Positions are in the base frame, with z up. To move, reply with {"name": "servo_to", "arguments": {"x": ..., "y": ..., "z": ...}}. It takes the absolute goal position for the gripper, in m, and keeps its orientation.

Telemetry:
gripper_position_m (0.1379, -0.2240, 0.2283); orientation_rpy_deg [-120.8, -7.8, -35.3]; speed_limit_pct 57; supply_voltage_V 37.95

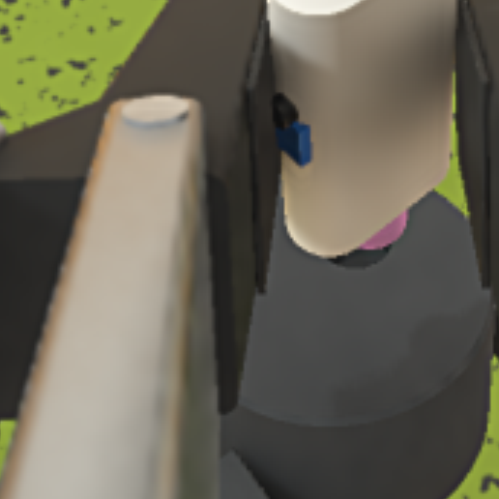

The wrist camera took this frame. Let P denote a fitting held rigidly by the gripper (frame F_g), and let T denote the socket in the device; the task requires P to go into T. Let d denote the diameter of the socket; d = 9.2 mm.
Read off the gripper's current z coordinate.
0.2283

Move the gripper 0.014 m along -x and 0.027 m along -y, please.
{"name": "servo_to", "arguments": {"x": 0.1239, "y": -0.2510, "z": 0.2283}}

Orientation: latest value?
[-120.8, -7.8, -35.3]
